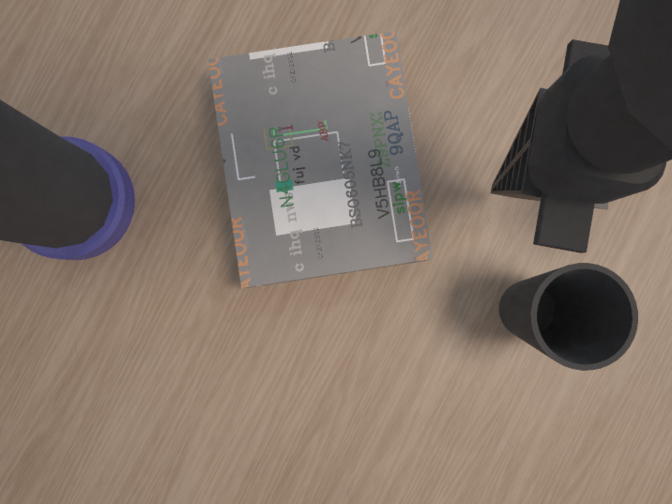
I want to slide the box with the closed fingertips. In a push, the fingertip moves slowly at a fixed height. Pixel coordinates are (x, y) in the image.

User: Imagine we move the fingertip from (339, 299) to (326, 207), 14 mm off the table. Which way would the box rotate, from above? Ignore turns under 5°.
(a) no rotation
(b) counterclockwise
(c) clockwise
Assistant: a
